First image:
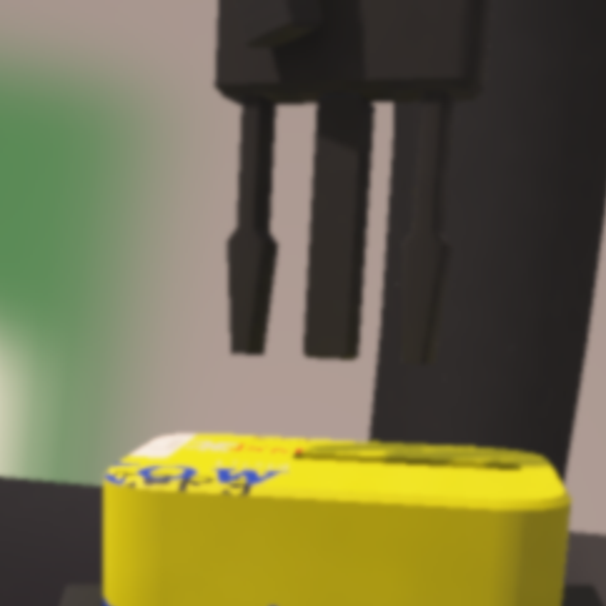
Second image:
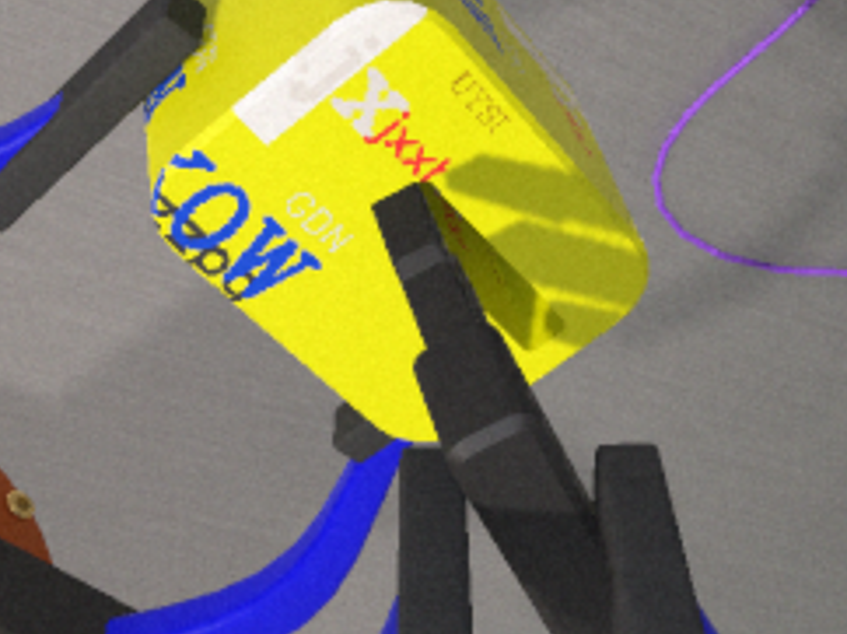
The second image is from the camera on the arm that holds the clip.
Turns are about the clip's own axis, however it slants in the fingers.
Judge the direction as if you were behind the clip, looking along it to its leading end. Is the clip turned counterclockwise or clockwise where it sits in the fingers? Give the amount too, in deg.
Counterclockwise, 24°
